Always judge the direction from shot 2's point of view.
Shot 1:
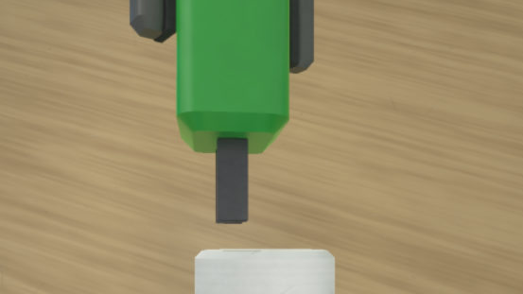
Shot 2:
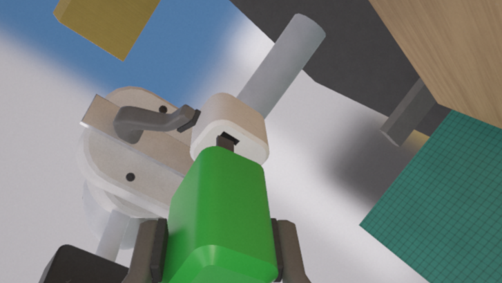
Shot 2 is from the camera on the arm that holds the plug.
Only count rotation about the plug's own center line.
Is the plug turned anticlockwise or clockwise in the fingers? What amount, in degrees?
28 degrees clockwise
